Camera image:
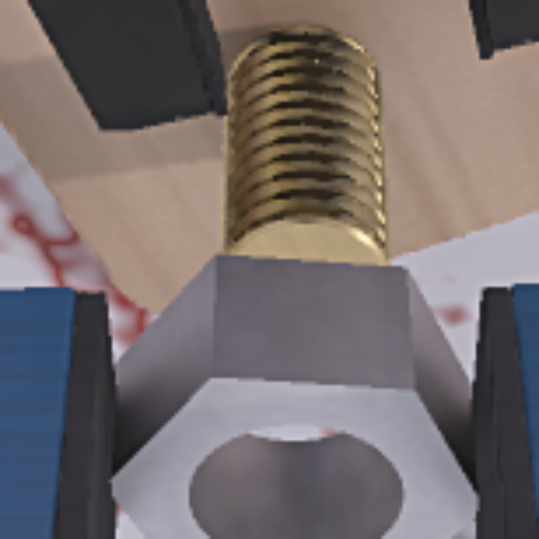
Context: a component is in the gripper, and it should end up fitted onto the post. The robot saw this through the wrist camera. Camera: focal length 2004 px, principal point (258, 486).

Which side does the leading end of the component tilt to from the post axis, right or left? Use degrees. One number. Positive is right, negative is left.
0
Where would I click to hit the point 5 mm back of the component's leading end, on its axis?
(295, 444)
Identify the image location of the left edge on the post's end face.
(222, 284)
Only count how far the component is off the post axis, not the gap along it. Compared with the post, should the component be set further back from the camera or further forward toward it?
Further back
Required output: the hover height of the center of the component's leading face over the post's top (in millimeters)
12 mm
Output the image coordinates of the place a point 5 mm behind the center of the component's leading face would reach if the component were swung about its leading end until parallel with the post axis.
(295, 444)
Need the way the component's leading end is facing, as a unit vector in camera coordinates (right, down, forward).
[0.01, -0.76, 0.66]
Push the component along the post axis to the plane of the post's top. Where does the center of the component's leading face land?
(293, 211)
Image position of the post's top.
(306, 283)
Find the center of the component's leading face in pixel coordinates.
(294, 372)
